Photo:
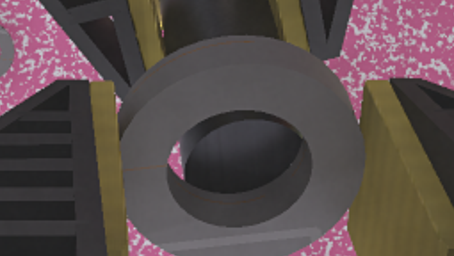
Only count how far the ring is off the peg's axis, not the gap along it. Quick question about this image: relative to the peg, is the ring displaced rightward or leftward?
It's displaced leftward.
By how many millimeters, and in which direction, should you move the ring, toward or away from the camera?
4 mm away from the camera
